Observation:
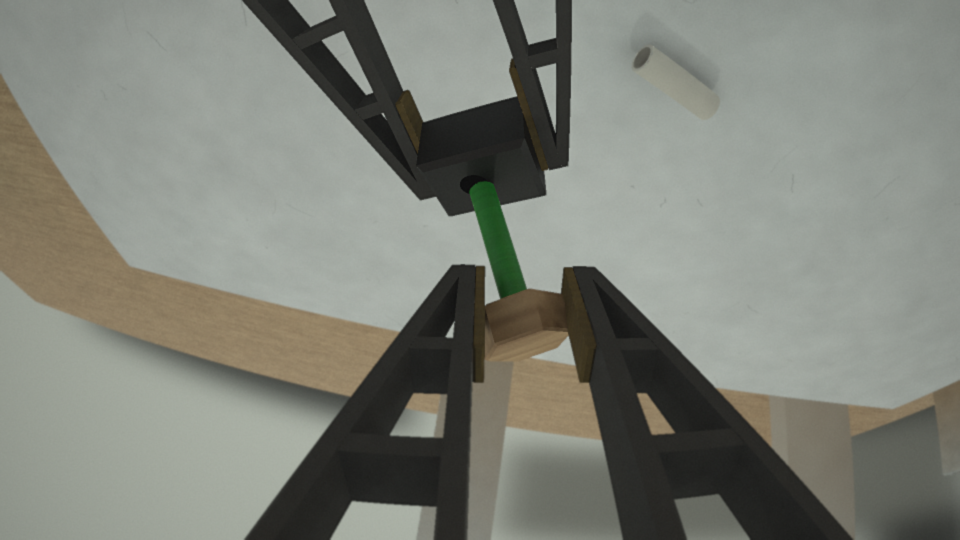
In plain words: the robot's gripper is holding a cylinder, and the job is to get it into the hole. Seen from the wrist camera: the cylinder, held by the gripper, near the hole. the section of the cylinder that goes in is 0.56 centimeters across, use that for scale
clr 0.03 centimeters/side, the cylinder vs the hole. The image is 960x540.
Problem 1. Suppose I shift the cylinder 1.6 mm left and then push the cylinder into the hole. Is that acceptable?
Not yet. Swing the cylinder's rear end 15° left and 6° toward the camera, pivoting on its tip. Then make that move, and slide it straight in.
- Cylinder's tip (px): (481, 187)
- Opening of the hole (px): (474, 184)
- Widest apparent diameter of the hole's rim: 29 px
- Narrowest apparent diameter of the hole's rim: 19 px
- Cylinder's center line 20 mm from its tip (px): (505, 266)
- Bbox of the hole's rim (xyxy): [459, 175, 488, 194]
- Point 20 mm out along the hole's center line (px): (471, 259)
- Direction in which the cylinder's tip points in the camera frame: [-0.24, -0.87, 0.44]

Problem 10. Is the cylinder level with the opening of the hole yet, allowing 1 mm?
Yes
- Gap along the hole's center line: 0.7 mm
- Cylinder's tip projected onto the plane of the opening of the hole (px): (481, 184)
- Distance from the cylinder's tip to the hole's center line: 1.6 mm
